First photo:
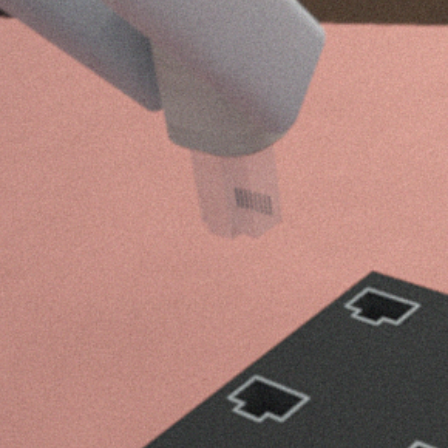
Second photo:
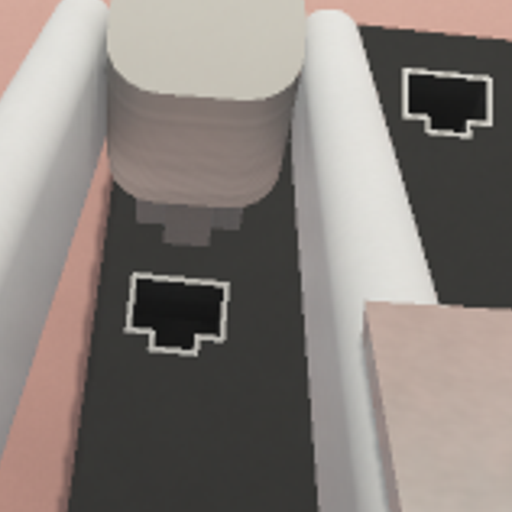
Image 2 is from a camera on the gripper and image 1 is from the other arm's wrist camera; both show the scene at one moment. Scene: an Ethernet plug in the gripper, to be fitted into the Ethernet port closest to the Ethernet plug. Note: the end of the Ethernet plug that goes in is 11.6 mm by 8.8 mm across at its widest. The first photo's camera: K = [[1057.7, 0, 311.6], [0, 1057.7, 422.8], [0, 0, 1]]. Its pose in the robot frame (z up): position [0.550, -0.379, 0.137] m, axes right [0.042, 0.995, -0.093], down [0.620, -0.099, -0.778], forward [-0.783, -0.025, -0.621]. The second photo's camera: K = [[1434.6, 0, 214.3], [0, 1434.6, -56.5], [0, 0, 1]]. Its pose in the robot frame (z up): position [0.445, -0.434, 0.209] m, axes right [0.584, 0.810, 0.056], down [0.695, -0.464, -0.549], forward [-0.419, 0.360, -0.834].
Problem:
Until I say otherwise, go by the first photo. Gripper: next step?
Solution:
It's lined up and straight, so push it straight in.
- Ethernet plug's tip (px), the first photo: [242, 222]
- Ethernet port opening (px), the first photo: [268, 398]
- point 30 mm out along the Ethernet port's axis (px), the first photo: [246, 254]
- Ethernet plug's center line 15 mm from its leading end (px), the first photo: [229, 134]
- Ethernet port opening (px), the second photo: [177, 307]
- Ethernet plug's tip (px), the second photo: [189, 199]
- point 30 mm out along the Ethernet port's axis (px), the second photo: [186, 220]
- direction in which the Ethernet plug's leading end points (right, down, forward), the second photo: [-0.06, 0.55, 0.83]
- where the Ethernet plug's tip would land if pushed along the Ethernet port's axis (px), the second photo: [178, 307]
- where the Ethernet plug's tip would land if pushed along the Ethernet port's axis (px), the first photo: [268, 398]
